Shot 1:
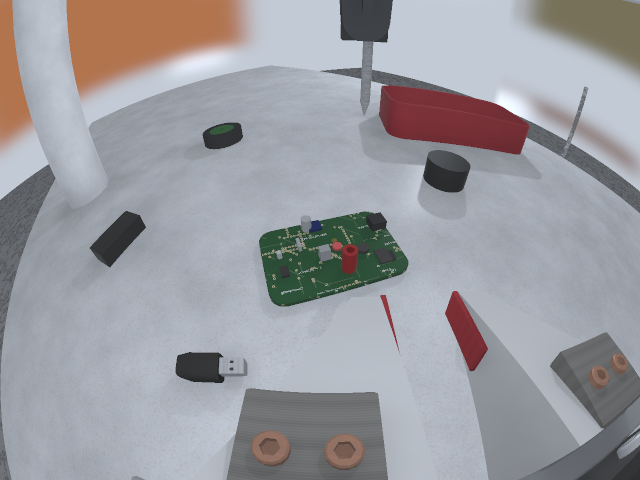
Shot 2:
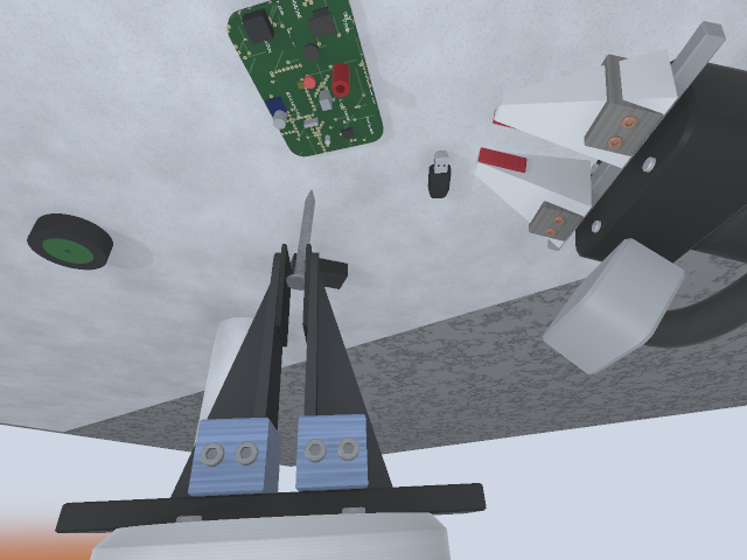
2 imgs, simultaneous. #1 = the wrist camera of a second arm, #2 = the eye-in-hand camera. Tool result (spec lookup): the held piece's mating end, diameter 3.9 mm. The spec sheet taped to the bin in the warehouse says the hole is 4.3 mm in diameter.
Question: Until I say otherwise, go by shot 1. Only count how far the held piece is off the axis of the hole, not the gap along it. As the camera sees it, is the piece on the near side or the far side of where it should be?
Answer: the far side
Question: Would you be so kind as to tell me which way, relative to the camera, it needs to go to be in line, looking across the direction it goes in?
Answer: Toward the camera
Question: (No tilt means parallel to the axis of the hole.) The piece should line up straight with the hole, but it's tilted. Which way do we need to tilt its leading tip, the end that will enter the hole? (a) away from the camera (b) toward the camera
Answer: a
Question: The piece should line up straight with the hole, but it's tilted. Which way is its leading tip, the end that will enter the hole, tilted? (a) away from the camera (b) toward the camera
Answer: b
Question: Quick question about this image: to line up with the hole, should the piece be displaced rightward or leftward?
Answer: It should be displaced leftward.
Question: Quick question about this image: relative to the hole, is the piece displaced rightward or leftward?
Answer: It's displaced rightward.
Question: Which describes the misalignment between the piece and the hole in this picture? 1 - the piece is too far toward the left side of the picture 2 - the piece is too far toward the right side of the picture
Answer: 2
